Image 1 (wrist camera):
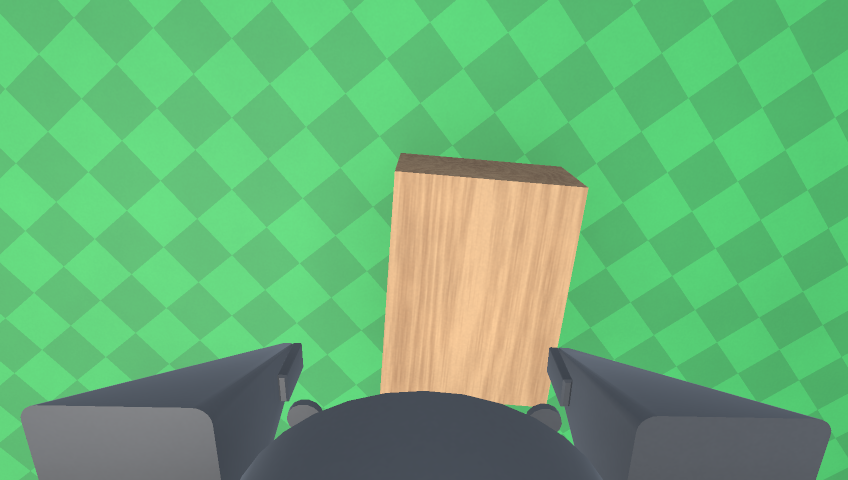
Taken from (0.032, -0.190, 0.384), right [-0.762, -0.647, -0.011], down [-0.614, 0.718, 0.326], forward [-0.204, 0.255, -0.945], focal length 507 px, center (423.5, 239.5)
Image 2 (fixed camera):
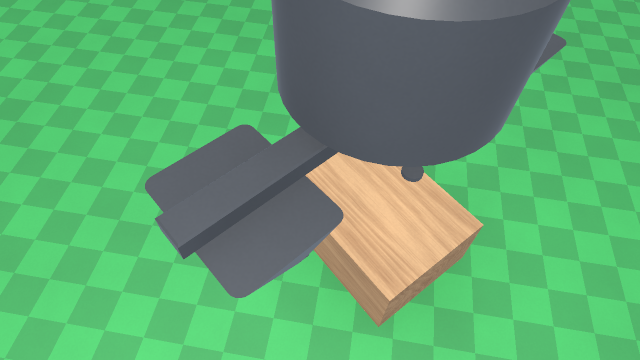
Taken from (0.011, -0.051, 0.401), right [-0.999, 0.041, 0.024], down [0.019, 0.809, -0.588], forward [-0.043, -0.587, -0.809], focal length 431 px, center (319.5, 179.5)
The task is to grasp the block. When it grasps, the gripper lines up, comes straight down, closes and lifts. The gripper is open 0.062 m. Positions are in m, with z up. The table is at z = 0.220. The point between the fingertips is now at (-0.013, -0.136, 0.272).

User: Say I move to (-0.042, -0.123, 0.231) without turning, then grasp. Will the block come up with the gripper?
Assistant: Yes.

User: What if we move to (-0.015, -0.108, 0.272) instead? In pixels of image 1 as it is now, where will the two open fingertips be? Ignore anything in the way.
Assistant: (249, 428) and (480, 432)

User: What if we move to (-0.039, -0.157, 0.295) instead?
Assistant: (435, 418) and (729, 423)

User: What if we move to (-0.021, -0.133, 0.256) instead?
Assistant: (333, 343) and (547, 347)

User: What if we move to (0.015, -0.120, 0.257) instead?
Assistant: (200, 304) and (423, 308)

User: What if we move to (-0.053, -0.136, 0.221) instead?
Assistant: (424, 340) and (593, 342)

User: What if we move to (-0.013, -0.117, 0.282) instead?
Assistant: (247, 427) and (500, 431)
